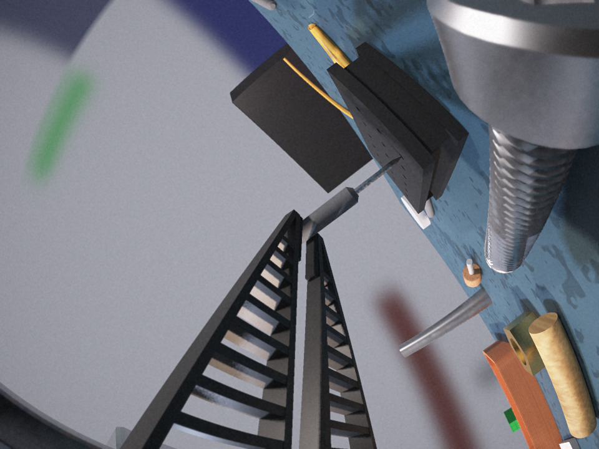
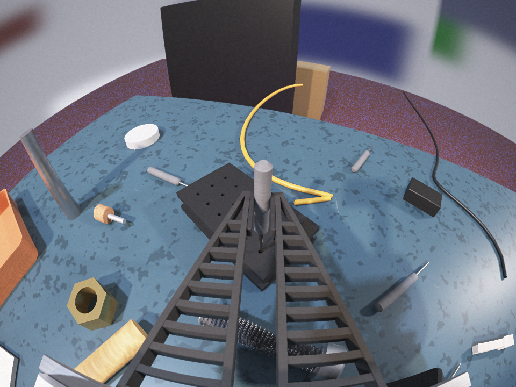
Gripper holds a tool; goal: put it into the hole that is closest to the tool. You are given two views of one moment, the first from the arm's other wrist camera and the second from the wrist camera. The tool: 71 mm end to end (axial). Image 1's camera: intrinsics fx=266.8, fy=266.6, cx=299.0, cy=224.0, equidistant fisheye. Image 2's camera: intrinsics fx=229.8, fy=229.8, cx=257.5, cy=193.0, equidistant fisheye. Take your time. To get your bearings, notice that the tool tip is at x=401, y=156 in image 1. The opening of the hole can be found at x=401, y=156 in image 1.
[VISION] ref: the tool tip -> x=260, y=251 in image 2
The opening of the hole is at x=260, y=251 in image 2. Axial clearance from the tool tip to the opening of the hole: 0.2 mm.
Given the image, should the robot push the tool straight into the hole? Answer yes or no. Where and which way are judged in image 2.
Yes. It's lined up and straight, so guide it straight in.
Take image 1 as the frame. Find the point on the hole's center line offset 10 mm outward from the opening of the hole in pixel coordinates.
x=381, y=171
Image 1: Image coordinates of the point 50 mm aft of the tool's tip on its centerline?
x=302, y=232
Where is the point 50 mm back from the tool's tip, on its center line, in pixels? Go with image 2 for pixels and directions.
x=262, y=197
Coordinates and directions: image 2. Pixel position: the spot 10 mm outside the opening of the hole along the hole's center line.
x=260, y=243
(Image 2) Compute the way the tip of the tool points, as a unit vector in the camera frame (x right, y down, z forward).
[-0.01, 0.71, 0.71]
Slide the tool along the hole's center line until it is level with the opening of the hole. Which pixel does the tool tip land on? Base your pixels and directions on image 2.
x=260, y=251
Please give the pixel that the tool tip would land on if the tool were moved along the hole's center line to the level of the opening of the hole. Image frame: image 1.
x=401, y=156
